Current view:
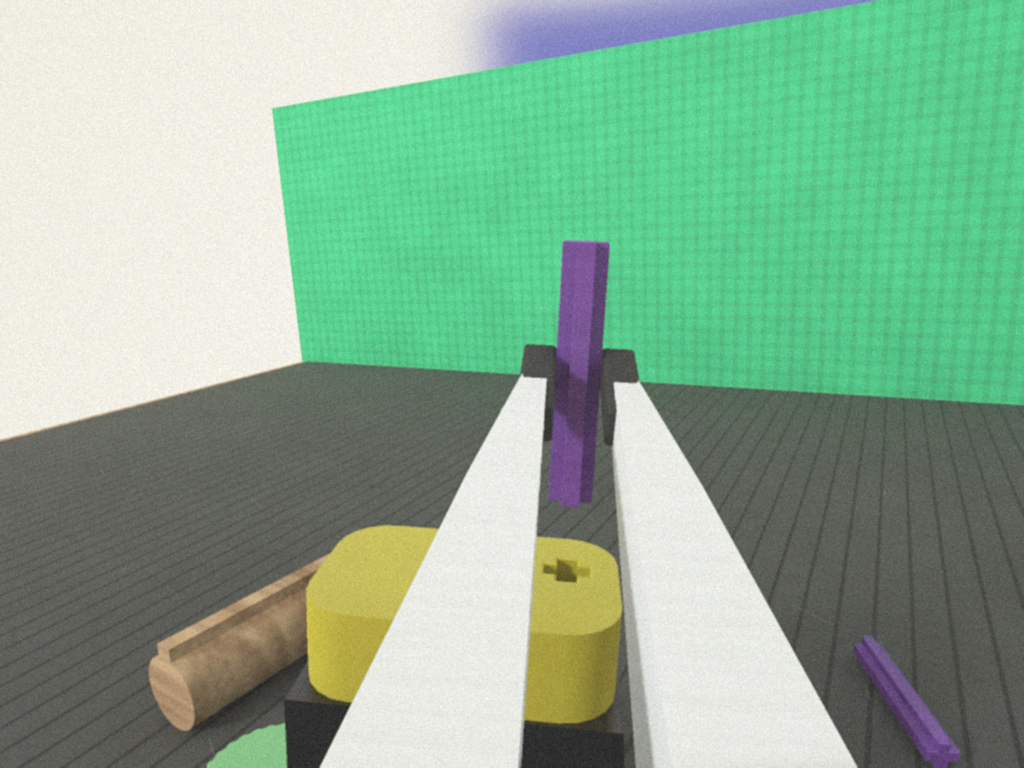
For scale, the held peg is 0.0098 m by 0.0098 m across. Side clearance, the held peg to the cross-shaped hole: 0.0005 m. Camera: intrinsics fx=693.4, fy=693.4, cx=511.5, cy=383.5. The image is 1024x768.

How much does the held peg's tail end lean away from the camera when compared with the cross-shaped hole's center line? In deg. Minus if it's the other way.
0
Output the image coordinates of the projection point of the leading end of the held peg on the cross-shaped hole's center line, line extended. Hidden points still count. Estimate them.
(571, 500)
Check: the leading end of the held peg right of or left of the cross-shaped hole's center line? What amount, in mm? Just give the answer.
Left, 0.4 mm
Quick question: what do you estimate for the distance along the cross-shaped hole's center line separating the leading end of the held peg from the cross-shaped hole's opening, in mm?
17.0 mm
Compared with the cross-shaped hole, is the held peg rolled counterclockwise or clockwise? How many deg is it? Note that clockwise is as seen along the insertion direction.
Counterclockwise, 2 deg
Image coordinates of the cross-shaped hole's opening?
(567, 569)
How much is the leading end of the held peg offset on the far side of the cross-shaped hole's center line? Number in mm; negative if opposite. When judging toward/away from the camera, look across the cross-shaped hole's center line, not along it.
0.6
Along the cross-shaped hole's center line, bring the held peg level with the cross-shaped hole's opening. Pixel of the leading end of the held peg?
(565, 567)
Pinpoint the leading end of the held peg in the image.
(569, 499)
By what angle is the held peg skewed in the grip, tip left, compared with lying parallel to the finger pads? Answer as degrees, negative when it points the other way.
0
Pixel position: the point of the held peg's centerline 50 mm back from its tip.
(583, 277)
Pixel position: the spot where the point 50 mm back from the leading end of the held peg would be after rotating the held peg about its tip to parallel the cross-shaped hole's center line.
(583, 277)
